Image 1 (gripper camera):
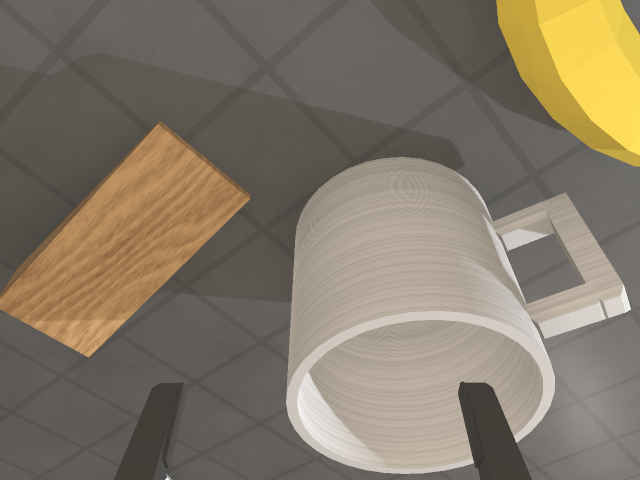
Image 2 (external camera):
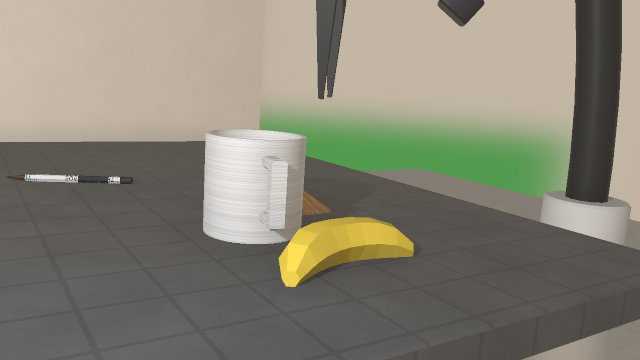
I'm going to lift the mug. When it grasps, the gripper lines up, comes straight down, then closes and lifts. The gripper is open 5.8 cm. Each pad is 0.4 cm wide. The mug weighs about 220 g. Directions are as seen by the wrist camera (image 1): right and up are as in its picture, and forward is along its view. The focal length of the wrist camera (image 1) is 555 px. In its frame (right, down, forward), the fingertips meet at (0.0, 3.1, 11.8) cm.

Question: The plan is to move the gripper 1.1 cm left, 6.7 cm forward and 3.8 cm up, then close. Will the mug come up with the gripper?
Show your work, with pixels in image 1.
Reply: Open fingertips: (201, 221) and (375, 220)
Their height above the table: 4.0 cm
Way in: a finger hits the mug at (388, 314).
Answer: No

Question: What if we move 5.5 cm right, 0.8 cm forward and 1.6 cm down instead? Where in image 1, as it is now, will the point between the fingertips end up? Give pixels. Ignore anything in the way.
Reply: (565, 447)

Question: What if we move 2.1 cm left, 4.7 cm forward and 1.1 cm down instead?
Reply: (251, 382)
